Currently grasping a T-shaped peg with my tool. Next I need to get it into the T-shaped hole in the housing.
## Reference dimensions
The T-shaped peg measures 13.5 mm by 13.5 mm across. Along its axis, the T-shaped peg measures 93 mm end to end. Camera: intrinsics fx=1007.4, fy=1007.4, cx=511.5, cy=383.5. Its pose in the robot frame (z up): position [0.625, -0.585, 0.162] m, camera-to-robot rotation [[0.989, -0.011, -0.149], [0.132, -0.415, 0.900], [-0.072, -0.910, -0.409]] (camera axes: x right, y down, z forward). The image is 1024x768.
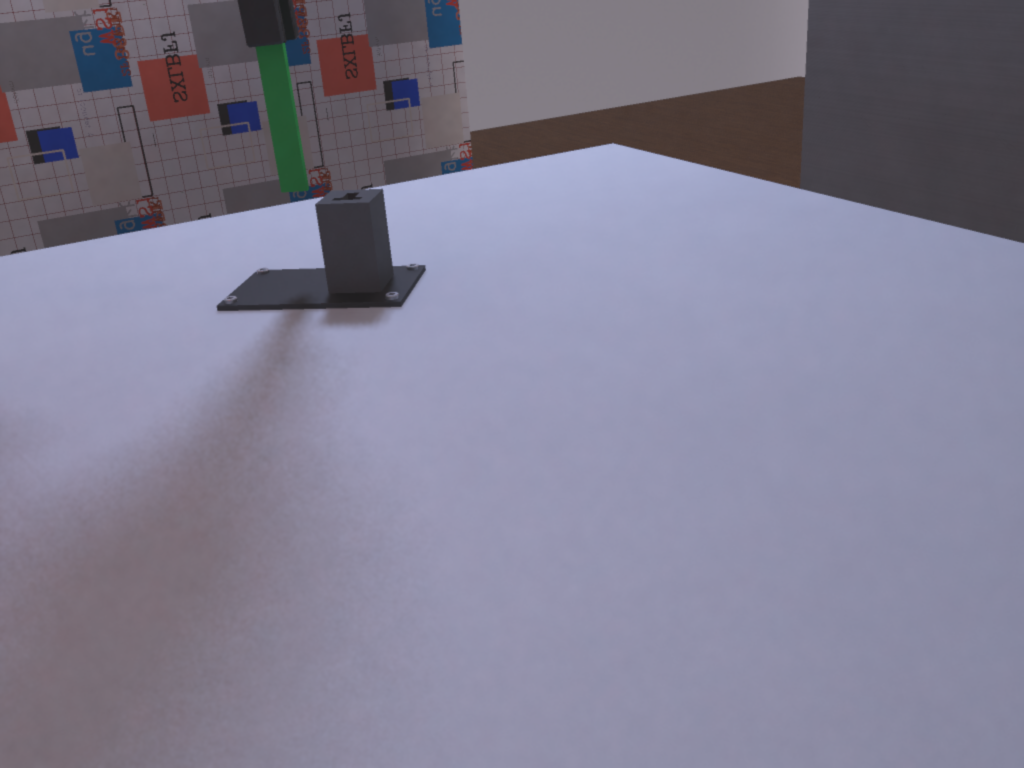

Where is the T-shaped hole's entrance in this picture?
[349, 196]
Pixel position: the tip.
[298, 188]
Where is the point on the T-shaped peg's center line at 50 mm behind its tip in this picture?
[280, 87]
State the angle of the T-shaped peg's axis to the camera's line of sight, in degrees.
78°
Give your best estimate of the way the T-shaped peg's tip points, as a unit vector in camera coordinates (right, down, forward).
[0.08, 0.91, 0.40]
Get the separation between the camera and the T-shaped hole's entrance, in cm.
51.2 cm
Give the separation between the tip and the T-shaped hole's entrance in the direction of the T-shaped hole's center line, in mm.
1 mm
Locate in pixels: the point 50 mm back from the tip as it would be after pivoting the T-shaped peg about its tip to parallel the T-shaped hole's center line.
[281, 87]
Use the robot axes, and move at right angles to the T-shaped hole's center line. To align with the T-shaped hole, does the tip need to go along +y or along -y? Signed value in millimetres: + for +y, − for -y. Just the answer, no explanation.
-15
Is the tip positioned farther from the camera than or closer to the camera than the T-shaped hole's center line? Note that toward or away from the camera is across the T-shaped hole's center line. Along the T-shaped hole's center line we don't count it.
Farther
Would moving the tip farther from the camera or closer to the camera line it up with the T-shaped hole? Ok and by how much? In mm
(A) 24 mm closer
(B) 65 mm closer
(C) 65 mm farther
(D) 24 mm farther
A
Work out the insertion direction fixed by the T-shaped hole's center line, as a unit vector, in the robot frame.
[0.00, 0.00, -1.00]
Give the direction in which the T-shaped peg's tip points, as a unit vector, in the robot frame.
[0.01, -0.01, -1.00]
